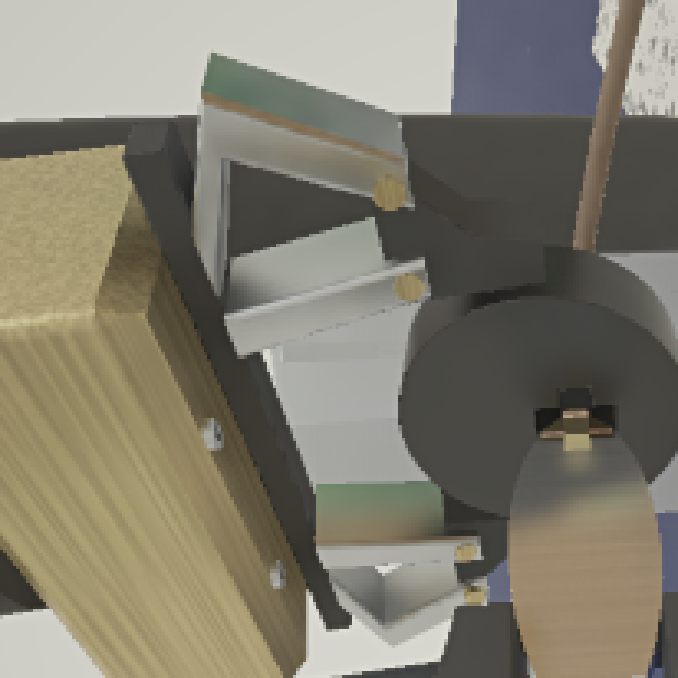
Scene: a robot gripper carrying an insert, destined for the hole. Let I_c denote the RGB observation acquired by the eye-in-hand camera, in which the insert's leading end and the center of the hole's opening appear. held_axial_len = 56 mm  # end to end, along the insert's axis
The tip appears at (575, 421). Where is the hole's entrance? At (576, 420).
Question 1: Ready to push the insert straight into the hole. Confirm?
Yes. It's lined up and straight, so slide it straight in.
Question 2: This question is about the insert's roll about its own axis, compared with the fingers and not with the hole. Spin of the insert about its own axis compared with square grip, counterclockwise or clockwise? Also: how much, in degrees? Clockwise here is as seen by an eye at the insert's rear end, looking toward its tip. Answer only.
0 deg
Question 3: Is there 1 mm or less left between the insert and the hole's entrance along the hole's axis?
yes
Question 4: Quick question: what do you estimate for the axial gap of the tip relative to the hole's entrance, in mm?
0.2
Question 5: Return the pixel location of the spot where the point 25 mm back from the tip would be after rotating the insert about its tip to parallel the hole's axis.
(582, 523)
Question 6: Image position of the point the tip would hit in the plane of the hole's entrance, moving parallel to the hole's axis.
(575, 421)
